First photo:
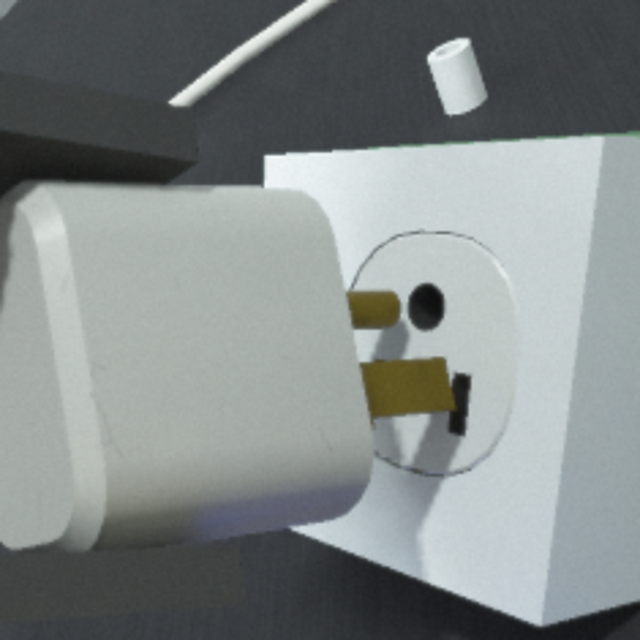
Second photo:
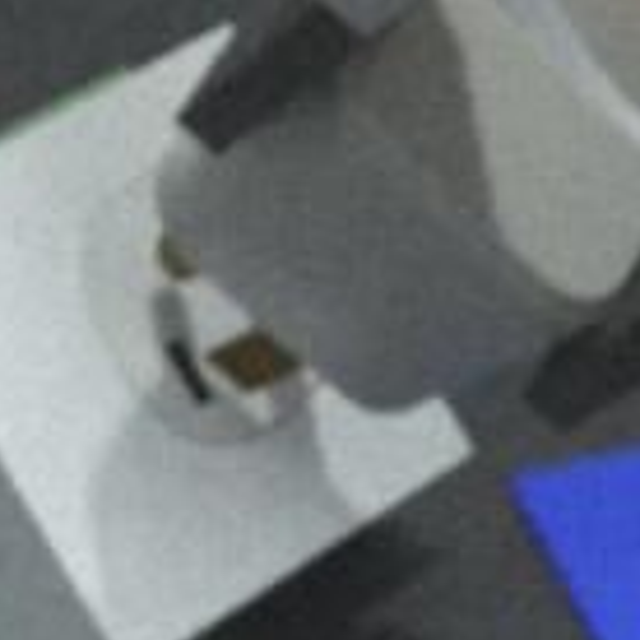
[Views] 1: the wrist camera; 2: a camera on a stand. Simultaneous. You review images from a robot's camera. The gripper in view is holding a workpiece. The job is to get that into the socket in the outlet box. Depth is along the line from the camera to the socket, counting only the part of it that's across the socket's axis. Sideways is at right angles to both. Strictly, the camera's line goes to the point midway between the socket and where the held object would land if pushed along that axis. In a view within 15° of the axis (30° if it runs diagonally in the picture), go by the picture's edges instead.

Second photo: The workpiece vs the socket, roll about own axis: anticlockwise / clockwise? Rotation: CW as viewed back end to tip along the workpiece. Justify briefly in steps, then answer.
Across its tip, its midline runs from [159, 248] to [275, 349]
Matched to the socket, that would run from [177, 231] to [257, 366]
So it's rolled about 22° anticlockwise
=> anticlockwise
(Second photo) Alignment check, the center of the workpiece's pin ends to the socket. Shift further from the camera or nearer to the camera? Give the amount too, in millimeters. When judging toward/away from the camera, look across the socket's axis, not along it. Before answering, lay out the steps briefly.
The second photo: tip at [217, 299], socket at [207, 303]
The first photo: tip at [398, 355], socket at [421, 355]
Let g be the gap along the axis, d the offset away from the second photo's camera, and s the offset downward in the second photo
s ≈ 0.0 mm
In the second photo it looks 1.1 mm out along the axis: 0.59 g + 0.8 d = 1.1
In the first photo it looks 2.6 mm out along the axis: 0.68 g - 0.71 d + 0.2 s = 2.6
Solving: g = 3.0 mm, d = -0.8 mm
=> further, 0.8 mm
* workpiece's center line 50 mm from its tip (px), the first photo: [42, 378]
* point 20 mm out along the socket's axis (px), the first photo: [295, 367]
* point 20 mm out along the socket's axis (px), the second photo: [315, 253]
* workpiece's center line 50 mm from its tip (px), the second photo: [494, 153]
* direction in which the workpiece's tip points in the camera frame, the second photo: [-0.71, 0.30, 0.63]
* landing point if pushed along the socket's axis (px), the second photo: [201, 306]
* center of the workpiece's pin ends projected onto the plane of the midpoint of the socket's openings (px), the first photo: [416, 353]
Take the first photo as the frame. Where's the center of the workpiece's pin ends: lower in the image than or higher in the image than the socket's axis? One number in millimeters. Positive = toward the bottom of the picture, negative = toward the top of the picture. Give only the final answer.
-0.2
